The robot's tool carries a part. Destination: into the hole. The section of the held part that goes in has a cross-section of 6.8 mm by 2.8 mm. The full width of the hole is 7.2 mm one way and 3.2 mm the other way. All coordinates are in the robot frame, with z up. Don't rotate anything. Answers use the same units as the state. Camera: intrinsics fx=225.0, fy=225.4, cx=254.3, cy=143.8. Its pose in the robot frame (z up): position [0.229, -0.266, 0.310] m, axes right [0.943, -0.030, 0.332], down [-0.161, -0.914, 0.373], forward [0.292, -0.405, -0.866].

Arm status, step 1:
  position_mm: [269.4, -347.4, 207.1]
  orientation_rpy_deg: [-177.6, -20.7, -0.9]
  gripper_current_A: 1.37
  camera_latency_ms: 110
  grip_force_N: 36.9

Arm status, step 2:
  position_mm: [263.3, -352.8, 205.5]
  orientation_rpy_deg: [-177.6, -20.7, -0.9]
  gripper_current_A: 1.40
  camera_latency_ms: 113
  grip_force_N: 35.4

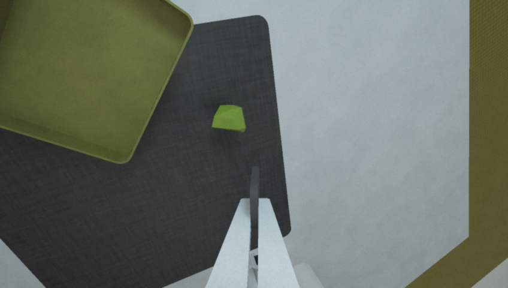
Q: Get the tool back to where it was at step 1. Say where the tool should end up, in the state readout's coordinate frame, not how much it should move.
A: [269.4, -347.4, 207.1]
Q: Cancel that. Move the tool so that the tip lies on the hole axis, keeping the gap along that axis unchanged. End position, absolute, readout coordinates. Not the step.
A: [263.9, -352.8, 206.3]
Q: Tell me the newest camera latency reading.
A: 113 ms
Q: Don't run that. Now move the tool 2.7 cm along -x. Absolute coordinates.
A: [236.3, -352.8, 205.5]
